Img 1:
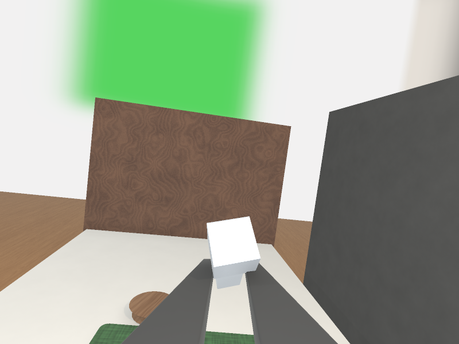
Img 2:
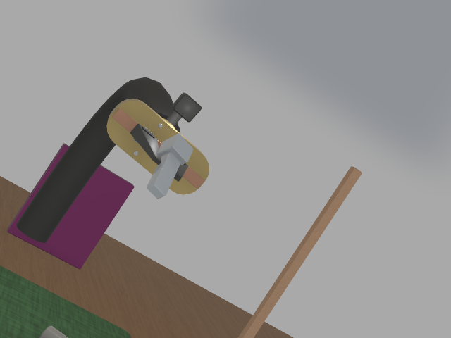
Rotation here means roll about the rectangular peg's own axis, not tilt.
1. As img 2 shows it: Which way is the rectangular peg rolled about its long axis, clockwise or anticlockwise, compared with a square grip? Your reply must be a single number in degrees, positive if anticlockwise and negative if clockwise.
-11
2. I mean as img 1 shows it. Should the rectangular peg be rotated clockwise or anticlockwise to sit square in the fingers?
clockwise
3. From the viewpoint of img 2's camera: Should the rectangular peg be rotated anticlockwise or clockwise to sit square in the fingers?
anticlockwise
